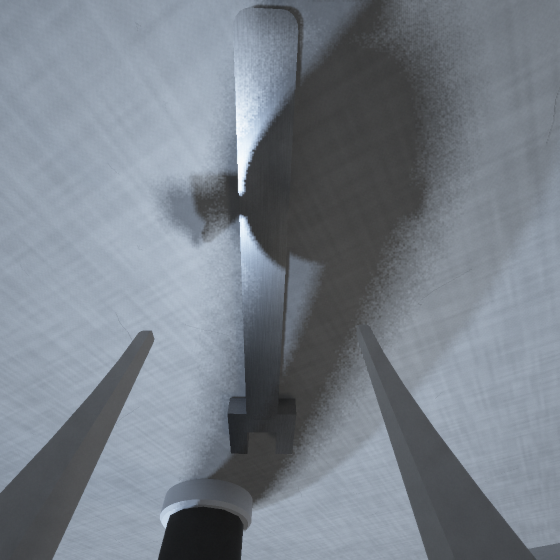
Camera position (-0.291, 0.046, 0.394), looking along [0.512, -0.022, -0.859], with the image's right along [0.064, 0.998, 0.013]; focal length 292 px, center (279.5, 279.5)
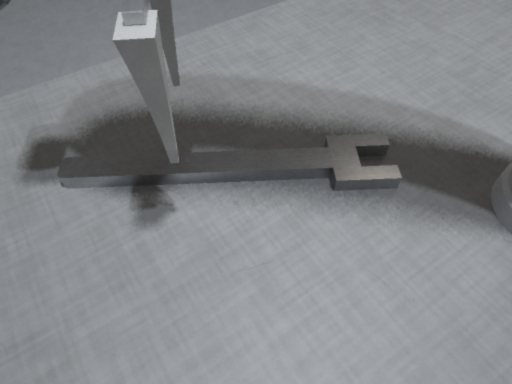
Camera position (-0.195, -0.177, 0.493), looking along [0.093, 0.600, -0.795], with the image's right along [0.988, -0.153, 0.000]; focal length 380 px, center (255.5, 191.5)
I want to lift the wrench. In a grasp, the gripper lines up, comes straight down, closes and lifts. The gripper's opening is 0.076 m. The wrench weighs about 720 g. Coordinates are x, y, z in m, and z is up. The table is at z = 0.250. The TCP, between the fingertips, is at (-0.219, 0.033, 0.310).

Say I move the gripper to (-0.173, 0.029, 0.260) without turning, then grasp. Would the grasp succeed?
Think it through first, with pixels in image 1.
Open fingertips: (199, 337) and (325, 333)
Their height above the table: 0.010 m
Way in: clear.
The fingers overlap it by 0.003 m from their tips.
Width at the pads: 0.022 m
Once gripped, the pads press on it head-on.
Weight: about 720 g
Center of mass: (263, 332), 0.002 m horizontally from the middle of where it's gripped
The pads can hold that.
Answer: Yes

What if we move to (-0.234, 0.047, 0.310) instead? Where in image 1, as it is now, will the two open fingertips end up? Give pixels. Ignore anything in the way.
(181, 301) and (399, 295)

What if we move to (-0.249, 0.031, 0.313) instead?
(116, 268) and (359, 261)

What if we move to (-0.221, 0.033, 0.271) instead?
(181, 278) and (337, 273)

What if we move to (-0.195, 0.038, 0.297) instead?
(190, 355) and (356, 350)

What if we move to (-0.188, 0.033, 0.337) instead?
(151, 455) and (368, 449)

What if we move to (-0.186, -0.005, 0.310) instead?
(88, 397) and (262, 393)

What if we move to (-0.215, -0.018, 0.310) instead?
(24, 350) and (222, 345)

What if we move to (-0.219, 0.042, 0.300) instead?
(186, 315) and (373, 310)
